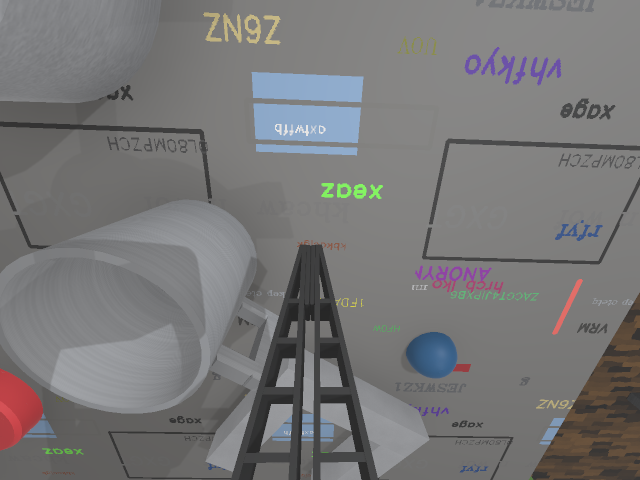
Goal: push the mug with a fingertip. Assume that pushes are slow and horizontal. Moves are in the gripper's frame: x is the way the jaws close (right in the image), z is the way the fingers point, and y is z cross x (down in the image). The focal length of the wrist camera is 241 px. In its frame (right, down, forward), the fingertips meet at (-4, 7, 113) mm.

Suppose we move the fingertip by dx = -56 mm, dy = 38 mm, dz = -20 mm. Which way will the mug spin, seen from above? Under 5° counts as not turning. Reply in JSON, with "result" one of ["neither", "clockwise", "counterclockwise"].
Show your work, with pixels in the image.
The push goes from (311, 255) to (205, 328).
In the image, it goes mostly left.
The center of mass is at (181, 287). Projected to the push's height, it's at (161, 307).
The push's line passes below the center of mass.
Pushing left, below the center of mass, turns it clockwise.
Answer: {"result": "clockwise"}
